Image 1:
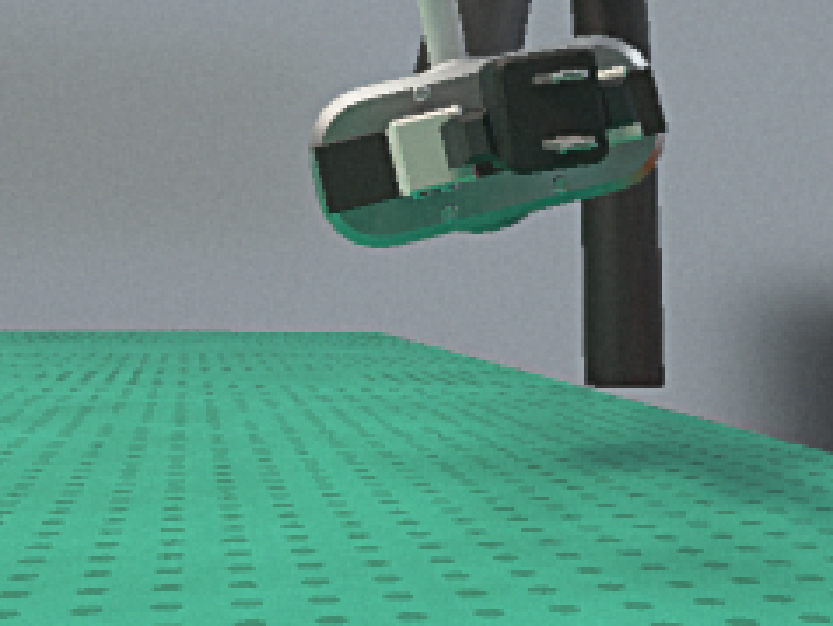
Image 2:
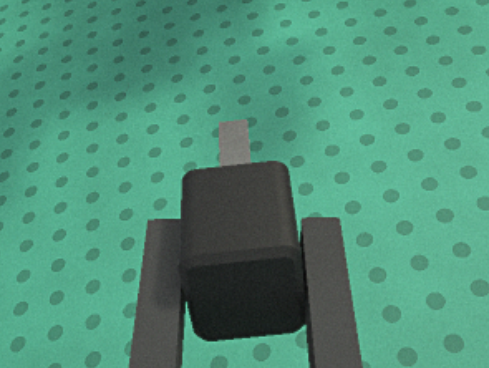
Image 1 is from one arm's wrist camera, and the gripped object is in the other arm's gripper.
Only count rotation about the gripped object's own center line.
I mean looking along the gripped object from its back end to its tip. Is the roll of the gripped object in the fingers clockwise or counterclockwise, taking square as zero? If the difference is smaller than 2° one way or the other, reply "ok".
Counterclockwise
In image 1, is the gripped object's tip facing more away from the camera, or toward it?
Toward
